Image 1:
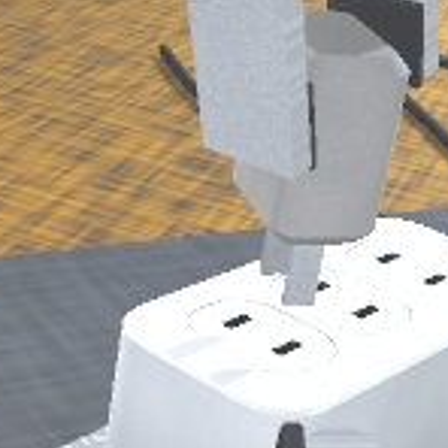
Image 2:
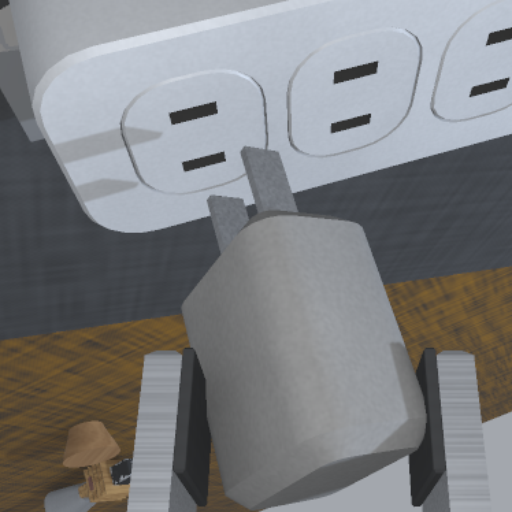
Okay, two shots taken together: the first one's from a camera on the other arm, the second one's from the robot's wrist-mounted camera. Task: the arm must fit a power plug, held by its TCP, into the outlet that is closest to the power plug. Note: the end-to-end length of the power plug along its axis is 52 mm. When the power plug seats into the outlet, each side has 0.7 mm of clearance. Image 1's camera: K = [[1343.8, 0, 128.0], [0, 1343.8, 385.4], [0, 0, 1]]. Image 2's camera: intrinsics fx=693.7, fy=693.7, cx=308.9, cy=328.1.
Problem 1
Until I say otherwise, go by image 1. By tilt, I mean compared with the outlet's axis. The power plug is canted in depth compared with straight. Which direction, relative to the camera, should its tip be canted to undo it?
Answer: Toward the camera

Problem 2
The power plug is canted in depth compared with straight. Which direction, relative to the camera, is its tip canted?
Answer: Away from the camera

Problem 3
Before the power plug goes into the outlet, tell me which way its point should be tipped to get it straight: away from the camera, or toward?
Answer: Toward

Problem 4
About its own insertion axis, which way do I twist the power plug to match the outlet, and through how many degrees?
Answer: Counterclockwise, through 31.8 degrees.

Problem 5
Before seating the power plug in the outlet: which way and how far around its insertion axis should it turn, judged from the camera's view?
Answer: counterclockwise 31.8°

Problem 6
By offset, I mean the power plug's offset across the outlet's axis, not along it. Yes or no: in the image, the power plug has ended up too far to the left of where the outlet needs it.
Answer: No

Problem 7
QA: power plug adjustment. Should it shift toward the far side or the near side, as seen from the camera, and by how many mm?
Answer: Near side, 3.8 mm

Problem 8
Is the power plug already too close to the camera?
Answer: No

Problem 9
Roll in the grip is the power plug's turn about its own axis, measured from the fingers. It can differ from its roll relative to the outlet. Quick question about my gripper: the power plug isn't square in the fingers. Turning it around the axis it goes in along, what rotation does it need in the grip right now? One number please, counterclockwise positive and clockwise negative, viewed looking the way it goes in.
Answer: 32.4°

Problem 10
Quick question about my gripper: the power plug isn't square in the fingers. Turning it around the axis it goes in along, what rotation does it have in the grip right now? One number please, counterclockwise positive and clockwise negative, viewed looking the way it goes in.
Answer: -32.4°
